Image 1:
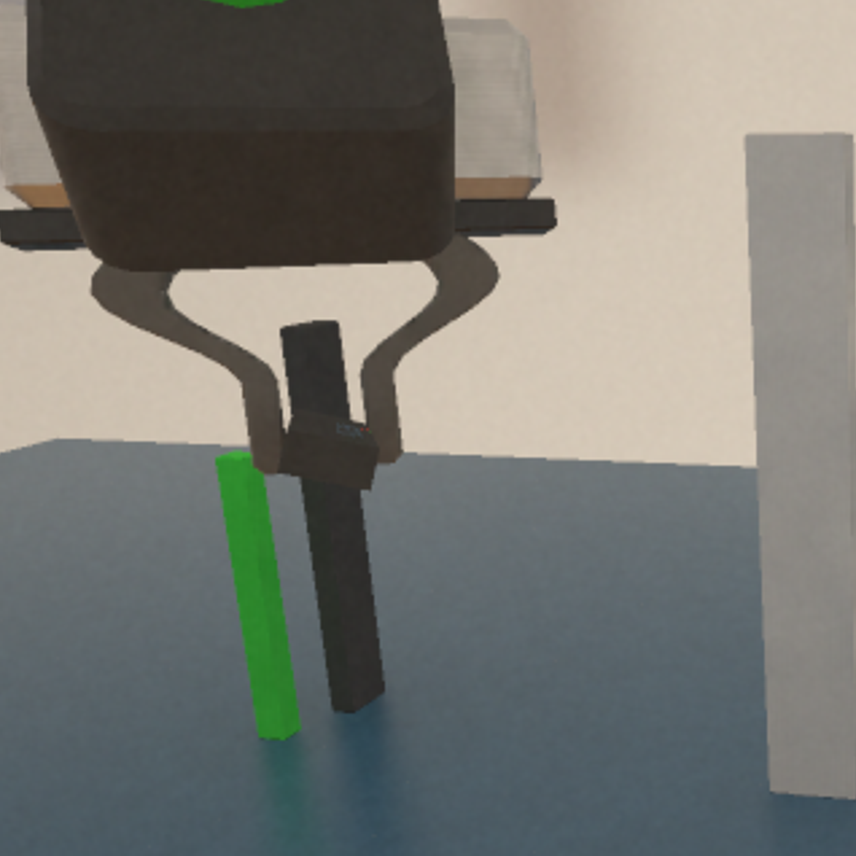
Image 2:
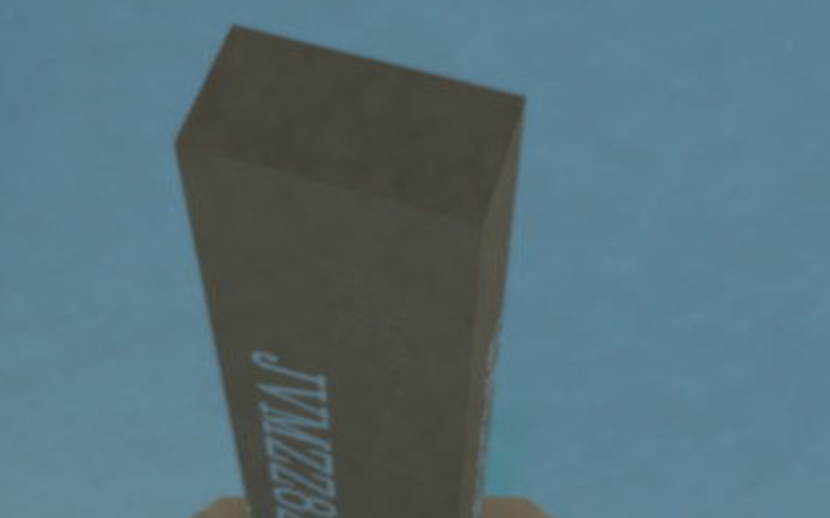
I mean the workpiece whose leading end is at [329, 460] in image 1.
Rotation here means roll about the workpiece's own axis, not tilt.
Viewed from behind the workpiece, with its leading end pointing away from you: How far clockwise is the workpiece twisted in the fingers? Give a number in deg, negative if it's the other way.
-18
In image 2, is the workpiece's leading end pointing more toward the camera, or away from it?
Toward
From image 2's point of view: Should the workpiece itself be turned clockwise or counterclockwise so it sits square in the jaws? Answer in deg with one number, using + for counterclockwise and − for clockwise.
+18
